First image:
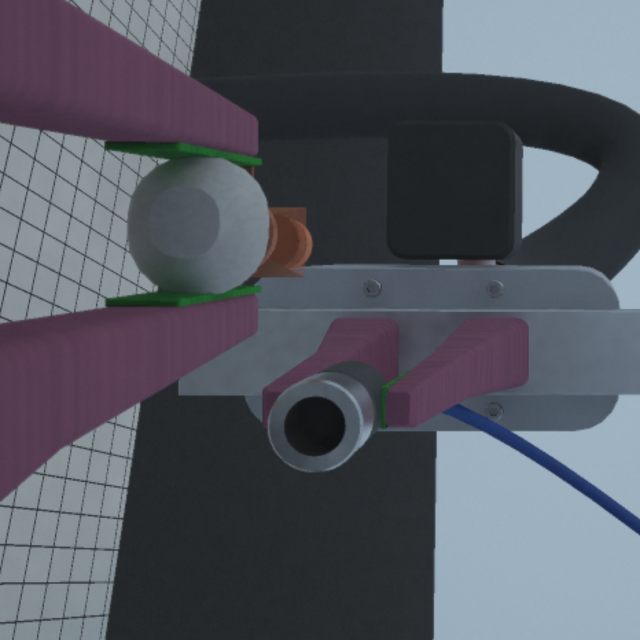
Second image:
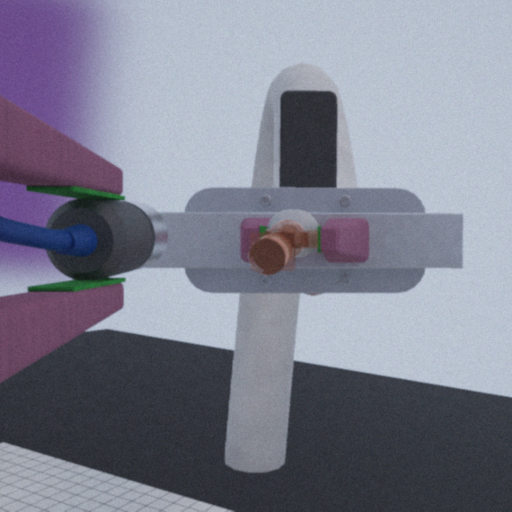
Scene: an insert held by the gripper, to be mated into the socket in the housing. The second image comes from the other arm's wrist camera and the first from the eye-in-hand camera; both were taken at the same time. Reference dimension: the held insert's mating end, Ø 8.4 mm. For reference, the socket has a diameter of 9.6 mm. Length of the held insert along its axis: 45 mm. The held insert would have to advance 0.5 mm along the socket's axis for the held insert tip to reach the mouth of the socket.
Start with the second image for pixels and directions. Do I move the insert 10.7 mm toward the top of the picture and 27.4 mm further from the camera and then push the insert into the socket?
Not yet. Swing the insert's rear end 5° toward the bottom of the picture and 4° further from the camera, pivoting on its tip. Then make that move, and guide it straight in.
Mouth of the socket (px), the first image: [314, 426]
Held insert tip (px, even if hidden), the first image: [284, 244]
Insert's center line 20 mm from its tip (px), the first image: [250, 236]
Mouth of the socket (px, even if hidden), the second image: [134, 235]
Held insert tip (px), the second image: [266, 257]
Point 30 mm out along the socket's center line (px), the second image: [177, 231]
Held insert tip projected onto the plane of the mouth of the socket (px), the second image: [266, 257]
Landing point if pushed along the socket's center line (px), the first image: [286, 244]
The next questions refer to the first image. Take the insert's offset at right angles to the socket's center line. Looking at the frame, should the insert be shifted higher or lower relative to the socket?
Lower
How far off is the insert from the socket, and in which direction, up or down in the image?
29.0 mm up
